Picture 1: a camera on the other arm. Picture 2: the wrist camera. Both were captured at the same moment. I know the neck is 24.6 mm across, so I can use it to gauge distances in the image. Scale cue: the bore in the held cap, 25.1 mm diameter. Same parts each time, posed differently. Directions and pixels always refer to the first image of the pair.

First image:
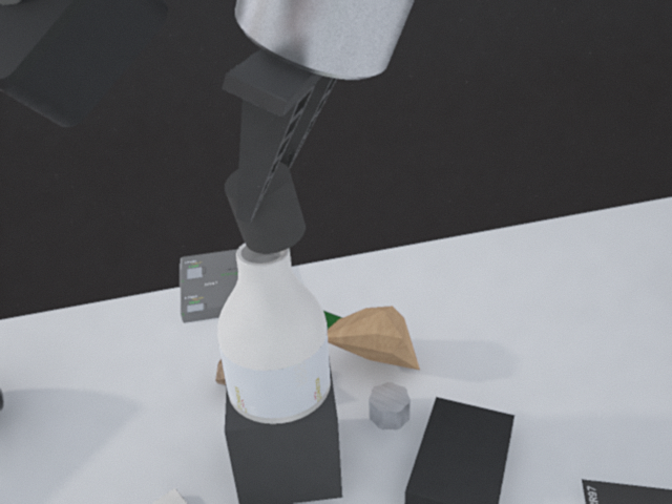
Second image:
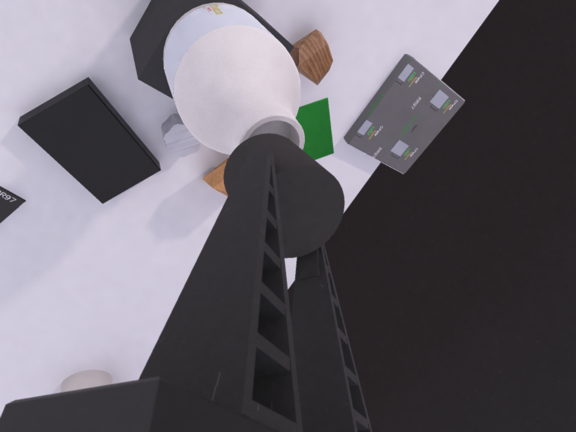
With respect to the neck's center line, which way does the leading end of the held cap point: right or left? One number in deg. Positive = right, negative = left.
9.7

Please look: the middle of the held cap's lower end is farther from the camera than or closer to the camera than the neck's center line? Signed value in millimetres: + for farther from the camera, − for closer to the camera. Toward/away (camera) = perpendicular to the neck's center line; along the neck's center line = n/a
-3

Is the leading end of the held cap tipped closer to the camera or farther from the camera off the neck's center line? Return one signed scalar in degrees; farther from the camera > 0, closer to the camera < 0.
6.3
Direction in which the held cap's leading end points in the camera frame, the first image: [0.19, 0.74, 0.64]

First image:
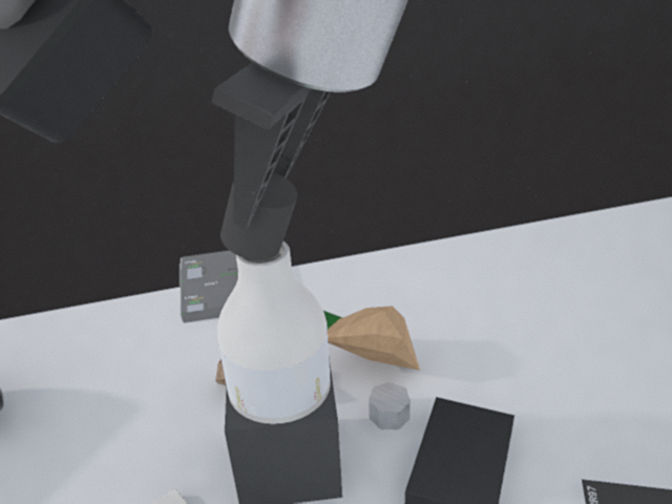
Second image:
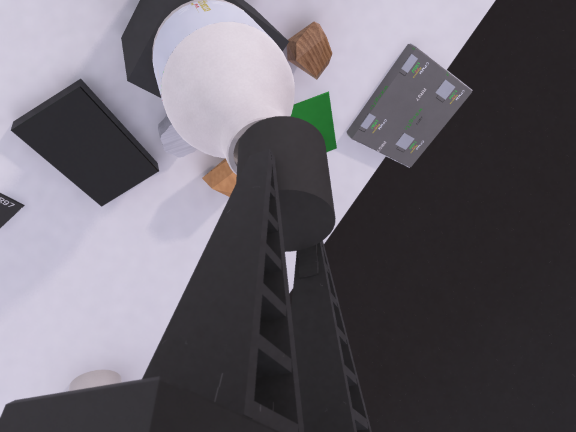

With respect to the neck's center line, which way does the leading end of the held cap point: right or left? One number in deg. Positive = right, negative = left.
-18.1

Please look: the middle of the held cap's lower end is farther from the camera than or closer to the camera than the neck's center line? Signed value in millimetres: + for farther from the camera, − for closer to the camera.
3

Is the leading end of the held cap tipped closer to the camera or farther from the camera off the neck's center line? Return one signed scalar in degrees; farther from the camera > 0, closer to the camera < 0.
8.9
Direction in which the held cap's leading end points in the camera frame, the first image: [-0.29, 0.75, 0.60]
